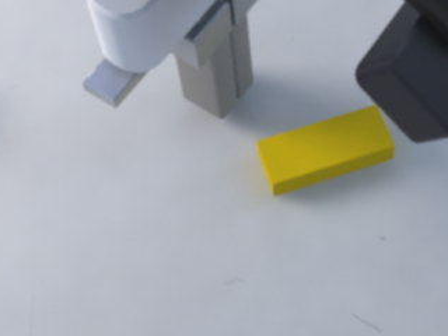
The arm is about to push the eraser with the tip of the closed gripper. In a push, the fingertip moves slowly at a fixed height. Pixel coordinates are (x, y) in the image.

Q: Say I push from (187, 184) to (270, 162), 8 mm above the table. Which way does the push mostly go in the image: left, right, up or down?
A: right

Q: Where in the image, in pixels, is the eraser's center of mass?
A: (325, 150)

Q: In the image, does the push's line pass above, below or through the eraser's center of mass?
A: Through it

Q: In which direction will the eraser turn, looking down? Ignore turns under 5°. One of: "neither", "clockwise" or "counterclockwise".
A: neither
